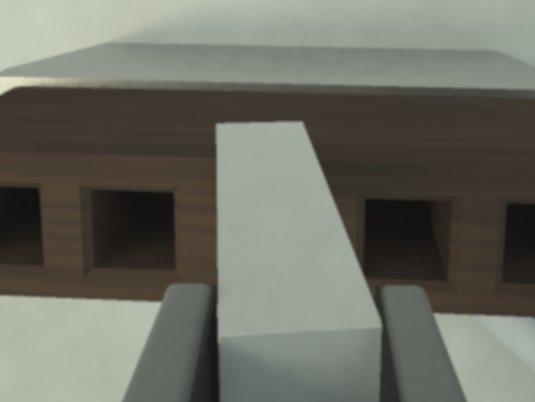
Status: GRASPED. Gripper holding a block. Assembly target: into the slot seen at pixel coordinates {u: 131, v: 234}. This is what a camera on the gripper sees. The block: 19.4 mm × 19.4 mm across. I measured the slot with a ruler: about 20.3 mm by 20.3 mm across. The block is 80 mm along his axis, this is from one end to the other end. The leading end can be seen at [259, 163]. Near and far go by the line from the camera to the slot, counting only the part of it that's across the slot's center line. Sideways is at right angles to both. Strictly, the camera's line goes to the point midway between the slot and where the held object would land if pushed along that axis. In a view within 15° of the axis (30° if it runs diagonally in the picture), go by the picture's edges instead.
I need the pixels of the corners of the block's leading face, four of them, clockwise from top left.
[216, 123], [302, 121], [301, 201], [217, 204]
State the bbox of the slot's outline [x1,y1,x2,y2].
[87, 192, 174, 274]
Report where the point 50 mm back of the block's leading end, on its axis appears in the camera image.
[278, 274]
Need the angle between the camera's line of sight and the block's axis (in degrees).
21°
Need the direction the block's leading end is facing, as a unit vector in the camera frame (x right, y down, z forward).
[-0.11, -0.19, 0.98]
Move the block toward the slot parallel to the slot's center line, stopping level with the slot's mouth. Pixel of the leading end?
[260, 160]
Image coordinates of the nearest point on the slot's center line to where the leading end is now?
[129, 237]
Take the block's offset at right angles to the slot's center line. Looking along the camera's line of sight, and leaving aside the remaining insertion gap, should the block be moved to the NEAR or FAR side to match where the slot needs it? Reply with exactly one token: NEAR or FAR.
FAR
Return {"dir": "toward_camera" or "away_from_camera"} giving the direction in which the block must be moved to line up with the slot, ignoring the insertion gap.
{"dir": "away_from_camera"}
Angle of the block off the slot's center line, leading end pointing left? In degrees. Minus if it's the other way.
9
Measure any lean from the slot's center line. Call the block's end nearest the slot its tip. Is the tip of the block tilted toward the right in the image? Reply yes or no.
no
